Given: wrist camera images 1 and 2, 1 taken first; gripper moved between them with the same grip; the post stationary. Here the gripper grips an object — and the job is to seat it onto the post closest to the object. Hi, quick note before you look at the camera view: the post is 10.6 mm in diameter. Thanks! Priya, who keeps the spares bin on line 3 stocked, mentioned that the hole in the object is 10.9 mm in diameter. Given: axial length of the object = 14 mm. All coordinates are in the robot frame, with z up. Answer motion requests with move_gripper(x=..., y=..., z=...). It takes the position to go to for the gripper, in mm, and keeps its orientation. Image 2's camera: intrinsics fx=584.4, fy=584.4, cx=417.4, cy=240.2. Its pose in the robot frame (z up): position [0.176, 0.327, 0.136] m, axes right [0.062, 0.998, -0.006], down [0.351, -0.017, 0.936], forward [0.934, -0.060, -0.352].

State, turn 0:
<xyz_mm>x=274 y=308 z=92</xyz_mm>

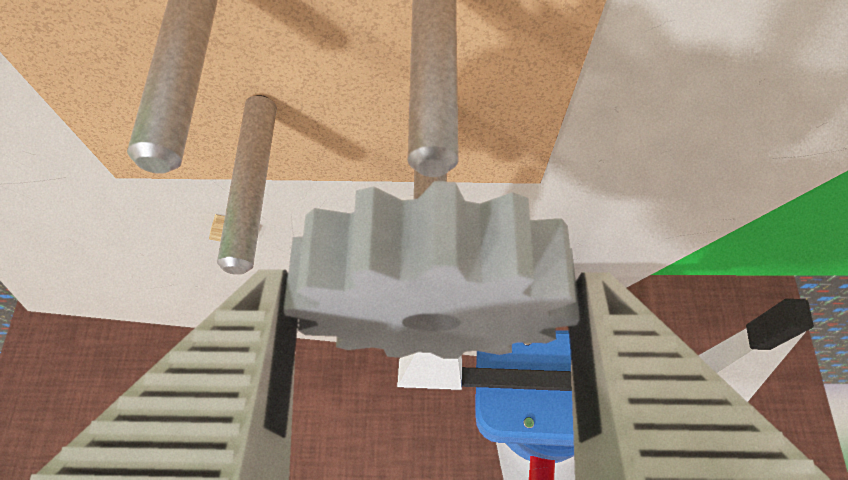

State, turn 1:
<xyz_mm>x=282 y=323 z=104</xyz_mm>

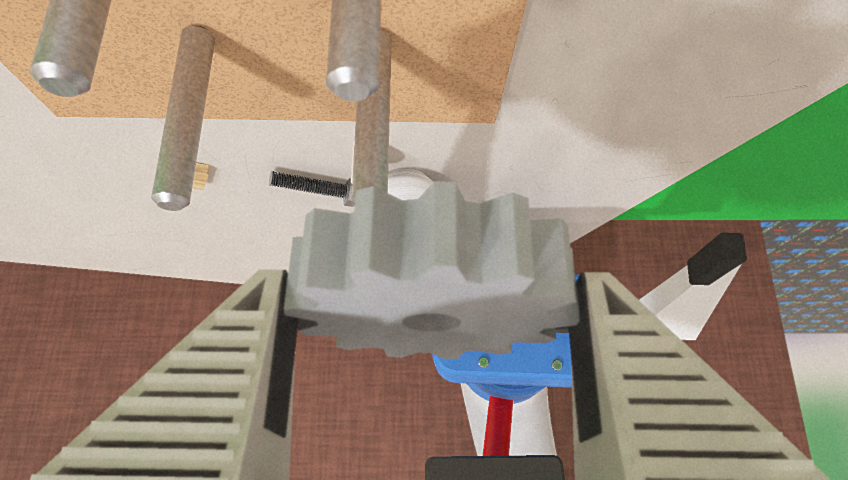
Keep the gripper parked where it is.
move_gripper(x=282, y=323, z=104)

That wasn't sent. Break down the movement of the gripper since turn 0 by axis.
x=8 y=15 z=12
